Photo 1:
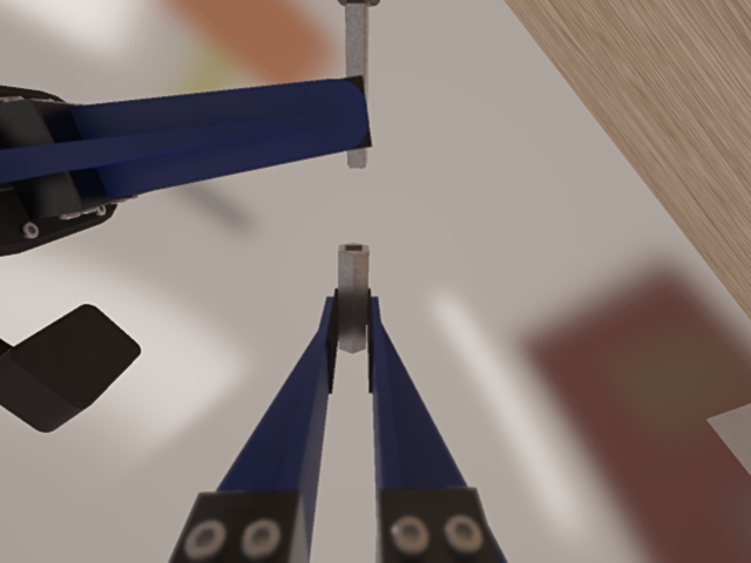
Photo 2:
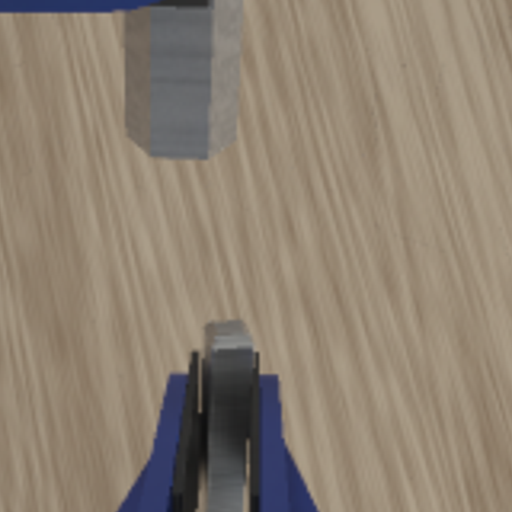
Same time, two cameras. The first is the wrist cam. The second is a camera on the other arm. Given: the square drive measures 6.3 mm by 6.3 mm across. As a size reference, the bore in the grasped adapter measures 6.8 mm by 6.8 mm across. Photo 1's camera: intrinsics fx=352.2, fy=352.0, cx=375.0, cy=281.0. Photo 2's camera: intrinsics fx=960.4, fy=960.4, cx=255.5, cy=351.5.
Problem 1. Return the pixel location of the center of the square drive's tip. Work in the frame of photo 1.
(357, 167)

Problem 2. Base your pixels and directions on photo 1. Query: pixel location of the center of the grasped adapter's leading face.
(353, 247)

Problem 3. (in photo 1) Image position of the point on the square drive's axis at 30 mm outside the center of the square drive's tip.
(357, 246)

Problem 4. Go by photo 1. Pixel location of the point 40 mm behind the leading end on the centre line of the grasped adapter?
(352, 336)

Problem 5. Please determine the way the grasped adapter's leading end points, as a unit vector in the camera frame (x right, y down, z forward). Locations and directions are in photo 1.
[0.04, -0.90, -0.42]

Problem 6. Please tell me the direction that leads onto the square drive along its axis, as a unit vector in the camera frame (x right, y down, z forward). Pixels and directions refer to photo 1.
[0.02, -0.91, -0.42]

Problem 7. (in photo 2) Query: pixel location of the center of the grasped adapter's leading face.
(181, 140)

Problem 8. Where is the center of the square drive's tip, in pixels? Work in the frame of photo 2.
(229, 327)

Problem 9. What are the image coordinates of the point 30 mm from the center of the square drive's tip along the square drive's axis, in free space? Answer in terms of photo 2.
(239, 124)

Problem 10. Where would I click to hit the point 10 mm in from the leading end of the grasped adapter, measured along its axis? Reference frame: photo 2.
(182, 59)

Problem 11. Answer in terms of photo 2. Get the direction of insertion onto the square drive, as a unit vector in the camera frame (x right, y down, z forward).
[-0.06, 0.82, 0.57]

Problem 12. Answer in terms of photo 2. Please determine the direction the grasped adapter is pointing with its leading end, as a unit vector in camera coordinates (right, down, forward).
[-0.06, 0.81, 0.58]

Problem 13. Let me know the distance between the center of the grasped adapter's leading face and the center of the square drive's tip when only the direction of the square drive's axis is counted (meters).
0.0282 m

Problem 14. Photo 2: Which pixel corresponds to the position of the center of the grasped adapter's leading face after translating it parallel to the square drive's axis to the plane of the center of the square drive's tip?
(178, 331)

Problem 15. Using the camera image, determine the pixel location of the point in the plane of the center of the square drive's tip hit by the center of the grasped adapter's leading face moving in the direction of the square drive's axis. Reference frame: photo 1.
(353, 170)

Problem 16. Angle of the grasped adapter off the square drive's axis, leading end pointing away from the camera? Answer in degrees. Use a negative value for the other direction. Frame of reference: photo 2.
1

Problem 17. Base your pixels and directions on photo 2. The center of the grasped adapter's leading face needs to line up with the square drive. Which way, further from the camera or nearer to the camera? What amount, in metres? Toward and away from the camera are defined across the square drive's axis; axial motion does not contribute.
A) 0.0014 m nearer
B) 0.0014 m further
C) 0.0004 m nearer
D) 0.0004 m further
B

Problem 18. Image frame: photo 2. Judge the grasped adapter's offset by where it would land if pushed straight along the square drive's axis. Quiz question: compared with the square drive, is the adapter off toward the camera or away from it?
Toward it

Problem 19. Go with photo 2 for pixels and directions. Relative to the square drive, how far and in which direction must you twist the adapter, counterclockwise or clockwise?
Twist it 11° counterclockwise.

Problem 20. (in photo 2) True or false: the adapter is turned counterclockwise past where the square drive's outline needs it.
False

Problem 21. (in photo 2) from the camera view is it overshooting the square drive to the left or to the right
to the left

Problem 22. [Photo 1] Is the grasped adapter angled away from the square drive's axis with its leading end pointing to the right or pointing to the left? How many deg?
right, 1°
